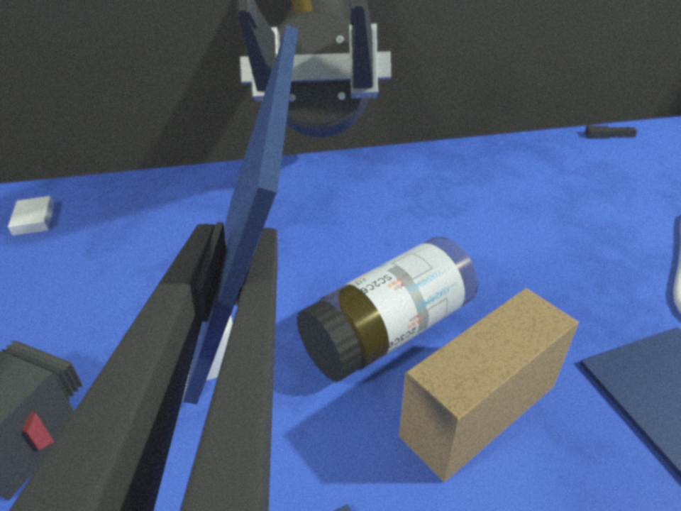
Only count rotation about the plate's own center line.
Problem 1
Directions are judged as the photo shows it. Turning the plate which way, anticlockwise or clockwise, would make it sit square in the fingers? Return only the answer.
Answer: anticlockwise

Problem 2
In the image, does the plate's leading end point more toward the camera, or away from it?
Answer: away

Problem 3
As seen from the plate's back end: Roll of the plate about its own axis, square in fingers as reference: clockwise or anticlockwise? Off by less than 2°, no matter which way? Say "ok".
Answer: clockwise

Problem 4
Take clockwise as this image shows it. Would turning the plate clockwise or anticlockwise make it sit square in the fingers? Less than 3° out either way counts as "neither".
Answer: anticlockwise
